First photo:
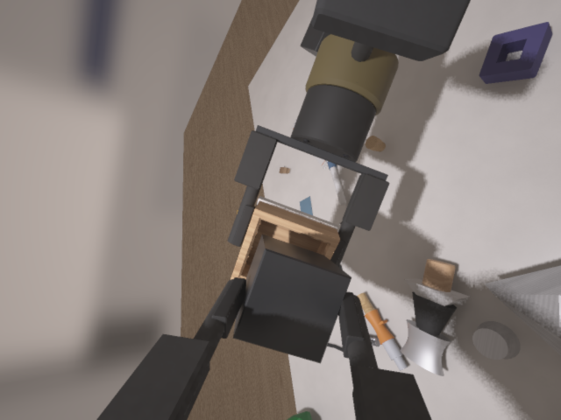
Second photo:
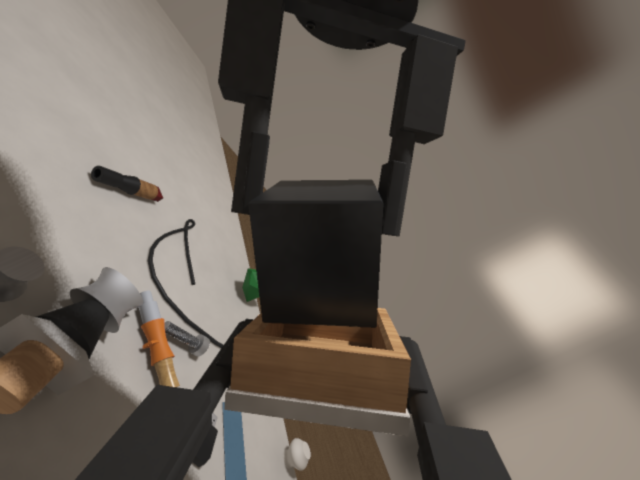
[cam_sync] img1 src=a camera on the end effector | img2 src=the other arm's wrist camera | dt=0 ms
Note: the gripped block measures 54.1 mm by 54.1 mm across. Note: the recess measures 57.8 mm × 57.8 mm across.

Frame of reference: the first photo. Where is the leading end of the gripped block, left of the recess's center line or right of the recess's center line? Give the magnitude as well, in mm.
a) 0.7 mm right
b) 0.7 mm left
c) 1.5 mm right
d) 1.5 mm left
c
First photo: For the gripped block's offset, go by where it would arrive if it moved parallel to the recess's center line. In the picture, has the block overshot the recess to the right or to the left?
It has overshot to the right.
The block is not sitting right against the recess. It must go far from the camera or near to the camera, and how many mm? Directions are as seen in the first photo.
Near to the camera, by 6.2 mm.
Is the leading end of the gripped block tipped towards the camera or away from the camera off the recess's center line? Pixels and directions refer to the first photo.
away
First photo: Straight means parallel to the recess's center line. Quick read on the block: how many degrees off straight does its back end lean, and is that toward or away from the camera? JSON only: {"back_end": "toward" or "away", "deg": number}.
{"back_end": "toward", "deg": 18}
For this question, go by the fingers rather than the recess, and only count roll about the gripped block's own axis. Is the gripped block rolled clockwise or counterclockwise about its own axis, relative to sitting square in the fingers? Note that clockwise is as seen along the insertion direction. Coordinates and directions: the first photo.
clockwise
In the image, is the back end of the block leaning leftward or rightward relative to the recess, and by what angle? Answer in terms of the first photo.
Rightward, 8°
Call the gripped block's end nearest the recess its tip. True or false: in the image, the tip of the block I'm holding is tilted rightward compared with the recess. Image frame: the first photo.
False
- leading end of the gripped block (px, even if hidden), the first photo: [282, 275]
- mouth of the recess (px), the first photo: [282, 261]
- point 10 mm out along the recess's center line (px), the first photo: [281, 267]
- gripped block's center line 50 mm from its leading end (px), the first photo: [291, 300]
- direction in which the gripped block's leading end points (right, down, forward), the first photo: [-0.10, -0.04, 0.99]
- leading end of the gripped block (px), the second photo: [323, 295]
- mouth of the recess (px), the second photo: [326, 319]
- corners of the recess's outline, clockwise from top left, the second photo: [285, 300], [374, 310], [388, 348], [257, 332]
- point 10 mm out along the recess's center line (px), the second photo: [327, 301]
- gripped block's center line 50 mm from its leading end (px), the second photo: [321, 208]
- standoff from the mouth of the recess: 11.5 mm
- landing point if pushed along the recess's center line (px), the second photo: [321, 316]
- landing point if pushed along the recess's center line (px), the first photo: [283, 268]
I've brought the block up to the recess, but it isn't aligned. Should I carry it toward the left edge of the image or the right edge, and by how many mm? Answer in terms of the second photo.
The right edge, 2.6 mm
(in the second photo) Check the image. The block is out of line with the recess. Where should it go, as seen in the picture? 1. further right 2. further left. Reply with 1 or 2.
1
